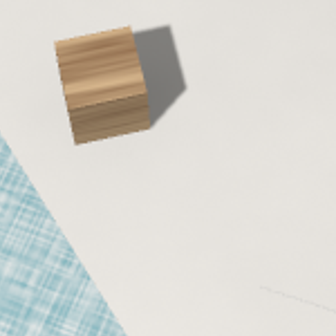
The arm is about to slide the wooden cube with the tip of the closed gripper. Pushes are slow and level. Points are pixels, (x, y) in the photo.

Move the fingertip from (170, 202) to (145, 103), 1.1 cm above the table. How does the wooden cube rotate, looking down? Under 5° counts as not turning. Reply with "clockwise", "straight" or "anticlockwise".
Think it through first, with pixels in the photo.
In the photo, it goes mostly up.
The center of mass is at (102, 85).
The push's line passes right of the center of mass.
Pushing up, right of the center of mass, turns it counterclockwise.
Answer: anticlockwise
